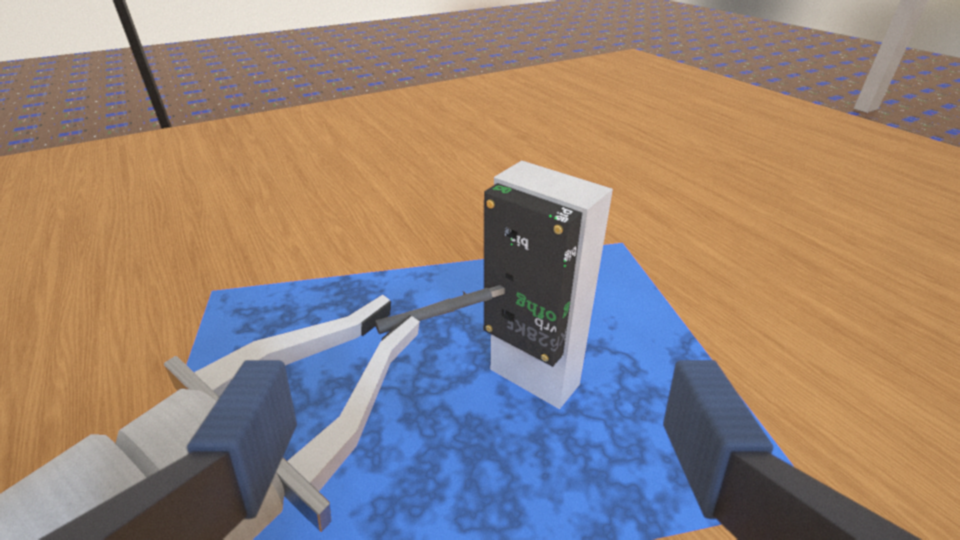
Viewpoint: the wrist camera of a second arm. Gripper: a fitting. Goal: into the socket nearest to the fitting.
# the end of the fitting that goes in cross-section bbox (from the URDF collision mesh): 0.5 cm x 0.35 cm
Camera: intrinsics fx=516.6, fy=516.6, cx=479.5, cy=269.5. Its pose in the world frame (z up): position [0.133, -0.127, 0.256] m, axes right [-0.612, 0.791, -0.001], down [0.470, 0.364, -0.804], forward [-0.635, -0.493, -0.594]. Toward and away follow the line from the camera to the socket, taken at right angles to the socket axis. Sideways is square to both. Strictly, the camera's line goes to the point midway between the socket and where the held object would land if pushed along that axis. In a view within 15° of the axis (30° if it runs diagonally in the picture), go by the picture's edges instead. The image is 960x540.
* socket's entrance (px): (509, 277)
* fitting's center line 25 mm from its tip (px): (463, 301)
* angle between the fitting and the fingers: 28°
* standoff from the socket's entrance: 5 mm
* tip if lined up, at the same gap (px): (504, 281)
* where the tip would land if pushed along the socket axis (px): (507, 284)
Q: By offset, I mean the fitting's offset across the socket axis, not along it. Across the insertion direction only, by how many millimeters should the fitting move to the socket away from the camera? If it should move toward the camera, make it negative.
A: -5 mm
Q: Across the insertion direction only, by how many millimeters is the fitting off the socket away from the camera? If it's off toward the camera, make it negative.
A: +5 mm
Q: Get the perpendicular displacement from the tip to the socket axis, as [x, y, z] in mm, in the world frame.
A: [0.0, 0.8, 6.0]
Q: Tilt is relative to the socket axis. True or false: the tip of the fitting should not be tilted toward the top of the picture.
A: False
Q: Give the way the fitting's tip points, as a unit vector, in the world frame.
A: [-0.90, 0.44, -0.01]
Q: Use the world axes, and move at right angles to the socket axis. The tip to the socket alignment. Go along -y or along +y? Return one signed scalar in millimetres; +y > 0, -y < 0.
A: 1
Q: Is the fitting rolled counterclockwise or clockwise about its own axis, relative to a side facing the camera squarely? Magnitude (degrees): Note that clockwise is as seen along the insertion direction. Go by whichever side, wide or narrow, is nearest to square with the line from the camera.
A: Can't tell exactly from this view: somewhere between 36° clockwise and 4° counterclockwise. A closer look or another angle would help.
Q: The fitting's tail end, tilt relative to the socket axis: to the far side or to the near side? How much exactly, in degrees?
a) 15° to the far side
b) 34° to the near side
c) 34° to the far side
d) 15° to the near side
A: a
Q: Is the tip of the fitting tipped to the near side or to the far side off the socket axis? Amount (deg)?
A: 15° to the near side
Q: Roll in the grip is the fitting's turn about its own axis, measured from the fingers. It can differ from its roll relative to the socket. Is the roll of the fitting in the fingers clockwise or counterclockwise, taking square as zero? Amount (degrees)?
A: Can't tell exactly from this view: probably between 2° clockwise and 38° counterclockwise. A closer look or another angle would help.
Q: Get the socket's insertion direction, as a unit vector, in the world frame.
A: [-1.00, 0.00, 0.00]
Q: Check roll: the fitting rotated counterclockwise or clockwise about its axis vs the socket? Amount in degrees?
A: Hard to tell from this view: somewhere between 8° clockwise and 32° counterclockwise. I'd look again from closer, or from another side.
